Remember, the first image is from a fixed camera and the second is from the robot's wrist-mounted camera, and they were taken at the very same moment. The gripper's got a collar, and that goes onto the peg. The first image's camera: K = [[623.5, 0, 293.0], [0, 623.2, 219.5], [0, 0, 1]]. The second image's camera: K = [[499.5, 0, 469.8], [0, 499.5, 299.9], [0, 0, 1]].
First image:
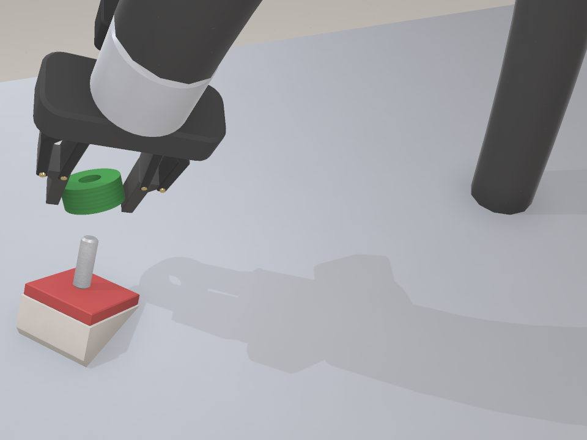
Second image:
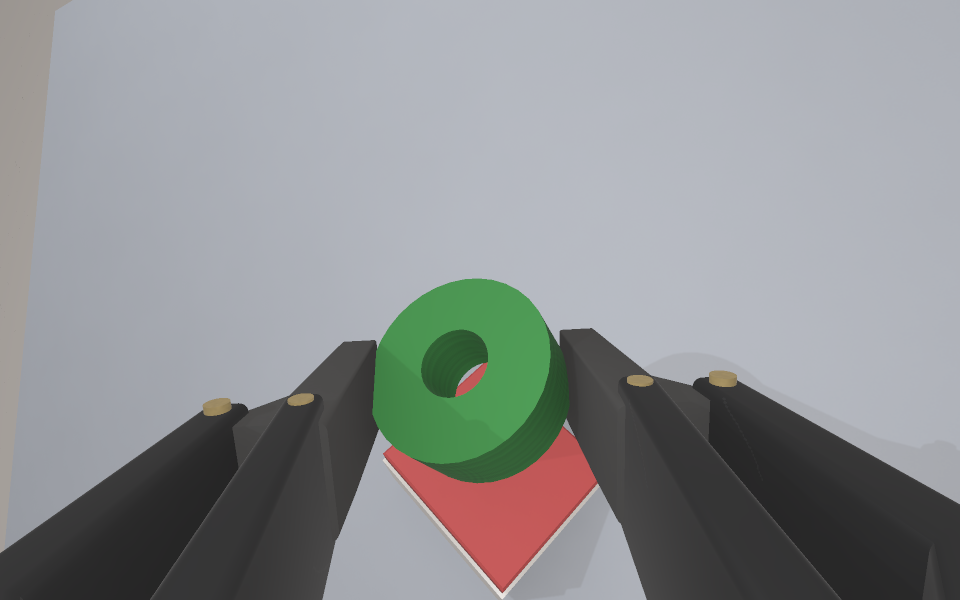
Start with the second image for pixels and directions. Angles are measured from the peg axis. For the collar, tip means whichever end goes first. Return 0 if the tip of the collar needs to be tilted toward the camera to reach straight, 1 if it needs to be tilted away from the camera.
0

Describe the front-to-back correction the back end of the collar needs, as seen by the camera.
Leaning away from the camera

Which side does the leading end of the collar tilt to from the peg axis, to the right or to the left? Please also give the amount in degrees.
21° right

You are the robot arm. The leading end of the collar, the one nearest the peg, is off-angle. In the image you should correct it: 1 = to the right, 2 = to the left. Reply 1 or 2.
2

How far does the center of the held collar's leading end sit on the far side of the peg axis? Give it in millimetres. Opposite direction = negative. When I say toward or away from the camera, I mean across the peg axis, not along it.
-6

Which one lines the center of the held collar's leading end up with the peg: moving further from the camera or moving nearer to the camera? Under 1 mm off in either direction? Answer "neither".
Further
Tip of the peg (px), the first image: (90, 237)
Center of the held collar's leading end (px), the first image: (95, 202)
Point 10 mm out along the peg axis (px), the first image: (92, 226)
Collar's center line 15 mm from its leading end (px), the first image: (91, 186)
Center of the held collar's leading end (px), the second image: (485, 392)
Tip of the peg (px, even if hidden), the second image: (490, 412)
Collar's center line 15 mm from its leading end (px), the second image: (464, 372)
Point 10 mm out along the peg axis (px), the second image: (490, 402)
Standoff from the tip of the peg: 34 mm
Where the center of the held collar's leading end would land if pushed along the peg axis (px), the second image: (484, 430)
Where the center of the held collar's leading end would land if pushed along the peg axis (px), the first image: (88, 240)
